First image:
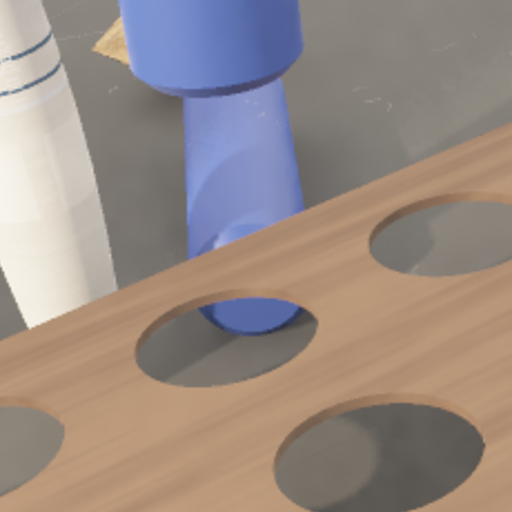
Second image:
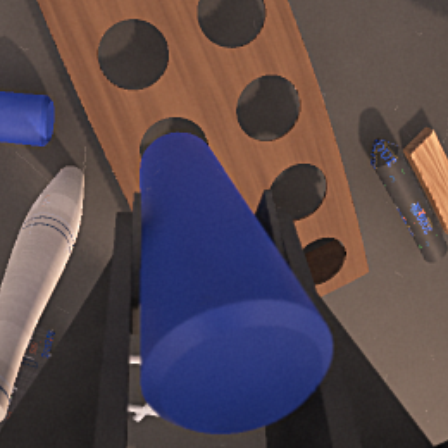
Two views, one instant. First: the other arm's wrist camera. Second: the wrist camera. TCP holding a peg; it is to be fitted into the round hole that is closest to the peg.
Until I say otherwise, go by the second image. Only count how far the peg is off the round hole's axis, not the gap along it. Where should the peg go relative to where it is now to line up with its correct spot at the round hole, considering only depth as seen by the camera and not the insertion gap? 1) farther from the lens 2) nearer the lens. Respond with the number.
1

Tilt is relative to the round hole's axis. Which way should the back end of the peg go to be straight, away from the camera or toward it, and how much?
Away from the camera, 4 degrees.

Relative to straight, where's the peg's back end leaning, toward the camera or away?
It's leaning toward the camera.

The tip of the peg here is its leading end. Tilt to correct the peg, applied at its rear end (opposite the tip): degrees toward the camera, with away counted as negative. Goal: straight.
-4°
